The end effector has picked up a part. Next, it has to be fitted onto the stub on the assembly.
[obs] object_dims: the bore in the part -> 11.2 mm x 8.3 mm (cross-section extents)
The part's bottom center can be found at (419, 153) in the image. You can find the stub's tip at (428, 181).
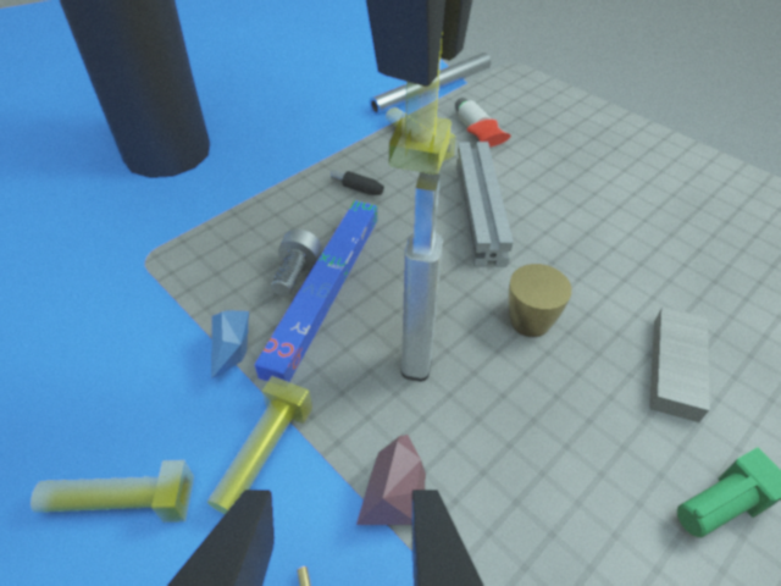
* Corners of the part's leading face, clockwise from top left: (402, 133), (449, 141), (437, 175), (387, 167)
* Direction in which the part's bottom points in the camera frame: [-0.01, 0.65, 0.76]
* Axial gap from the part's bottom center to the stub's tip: 9.2 mm
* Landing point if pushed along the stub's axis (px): (418, 175)
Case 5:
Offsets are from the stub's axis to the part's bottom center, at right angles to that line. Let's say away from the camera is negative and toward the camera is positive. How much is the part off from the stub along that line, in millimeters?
-3.0 mm
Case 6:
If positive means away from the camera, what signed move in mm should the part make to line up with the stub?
-3.0 mm
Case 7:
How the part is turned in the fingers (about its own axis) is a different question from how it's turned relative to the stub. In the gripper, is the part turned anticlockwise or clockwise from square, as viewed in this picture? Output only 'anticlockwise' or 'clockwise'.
anticlockwise
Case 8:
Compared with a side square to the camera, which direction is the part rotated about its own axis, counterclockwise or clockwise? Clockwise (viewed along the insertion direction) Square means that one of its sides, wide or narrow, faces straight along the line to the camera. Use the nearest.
Clockwise
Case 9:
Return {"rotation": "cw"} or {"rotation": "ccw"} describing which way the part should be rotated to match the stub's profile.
{"rotation": "ccw"}
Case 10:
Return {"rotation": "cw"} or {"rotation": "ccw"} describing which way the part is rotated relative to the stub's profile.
{"rotation": "cw"}
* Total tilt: 1°
